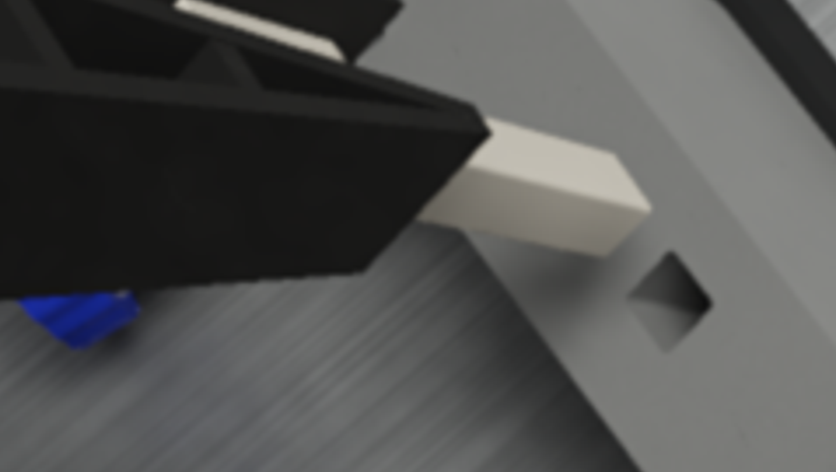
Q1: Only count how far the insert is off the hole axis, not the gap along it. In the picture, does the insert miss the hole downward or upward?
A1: It misses upward in the picture.
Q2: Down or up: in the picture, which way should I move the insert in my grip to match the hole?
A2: down
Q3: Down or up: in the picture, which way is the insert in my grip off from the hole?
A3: up
